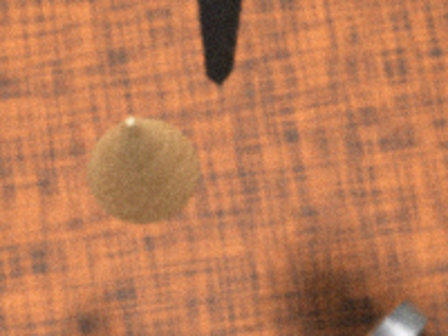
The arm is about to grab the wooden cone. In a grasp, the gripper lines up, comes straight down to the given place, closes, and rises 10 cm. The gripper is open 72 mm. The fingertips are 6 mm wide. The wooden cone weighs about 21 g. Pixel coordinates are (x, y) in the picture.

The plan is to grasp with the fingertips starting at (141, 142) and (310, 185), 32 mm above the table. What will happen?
A finger hits the wooden cone on the way in.
